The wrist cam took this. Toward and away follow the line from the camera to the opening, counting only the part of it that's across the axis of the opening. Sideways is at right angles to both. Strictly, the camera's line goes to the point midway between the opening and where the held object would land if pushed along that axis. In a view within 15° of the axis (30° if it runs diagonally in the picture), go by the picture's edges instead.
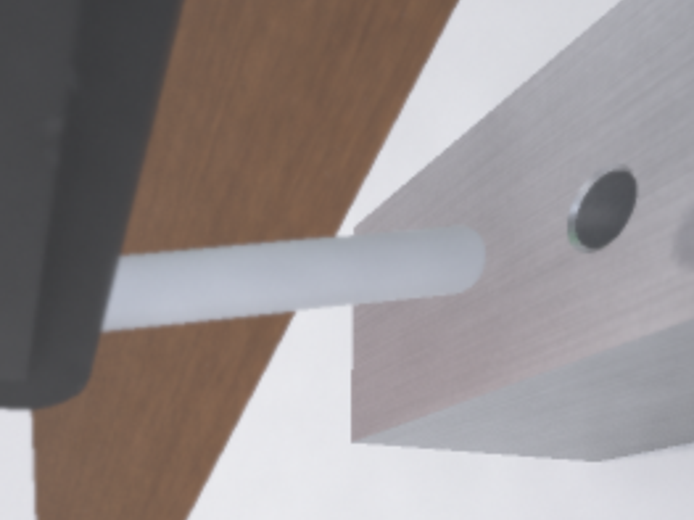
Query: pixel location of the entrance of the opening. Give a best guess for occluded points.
[600, 209]
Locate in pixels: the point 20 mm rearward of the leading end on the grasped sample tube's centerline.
[315, 274]
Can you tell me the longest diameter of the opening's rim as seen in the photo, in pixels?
86 px
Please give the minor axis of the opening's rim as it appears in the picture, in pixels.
51 px
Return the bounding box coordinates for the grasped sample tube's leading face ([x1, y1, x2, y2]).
[443, 228, 485, 289]
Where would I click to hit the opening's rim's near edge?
[628, 211]
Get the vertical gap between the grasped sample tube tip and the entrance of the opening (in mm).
18.7 mm
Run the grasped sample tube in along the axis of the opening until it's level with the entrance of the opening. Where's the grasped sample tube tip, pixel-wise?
[601, 274]
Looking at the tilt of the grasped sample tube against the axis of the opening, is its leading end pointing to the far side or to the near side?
Far side
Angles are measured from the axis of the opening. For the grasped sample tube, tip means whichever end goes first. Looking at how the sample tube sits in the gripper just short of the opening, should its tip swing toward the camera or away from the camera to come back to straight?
Its tip should swing 8° toward the camera.
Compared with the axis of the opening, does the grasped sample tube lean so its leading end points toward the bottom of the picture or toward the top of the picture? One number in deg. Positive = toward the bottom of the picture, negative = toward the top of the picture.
-9
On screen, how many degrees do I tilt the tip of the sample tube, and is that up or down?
9°, down
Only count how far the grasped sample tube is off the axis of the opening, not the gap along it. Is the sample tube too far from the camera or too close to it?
Too close to the camera, by 4.2 mm.
